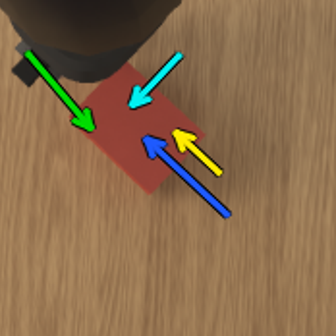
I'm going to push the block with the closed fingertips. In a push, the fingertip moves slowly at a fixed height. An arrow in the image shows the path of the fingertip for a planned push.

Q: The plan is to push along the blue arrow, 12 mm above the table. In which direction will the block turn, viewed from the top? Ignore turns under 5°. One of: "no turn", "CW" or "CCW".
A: no turn
